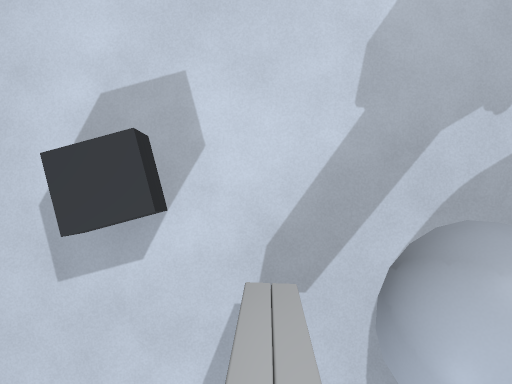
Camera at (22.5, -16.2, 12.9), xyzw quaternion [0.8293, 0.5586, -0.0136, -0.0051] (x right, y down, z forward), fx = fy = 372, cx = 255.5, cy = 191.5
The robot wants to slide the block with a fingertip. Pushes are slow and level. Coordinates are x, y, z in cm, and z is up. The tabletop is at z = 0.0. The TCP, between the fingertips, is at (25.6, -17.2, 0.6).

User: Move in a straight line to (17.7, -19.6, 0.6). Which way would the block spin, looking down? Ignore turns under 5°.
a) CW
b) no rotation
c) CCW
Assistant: c

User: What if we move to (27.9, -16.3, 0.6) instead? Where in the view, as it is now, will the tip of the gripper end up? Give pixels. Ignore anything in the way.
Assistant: (322, 355)
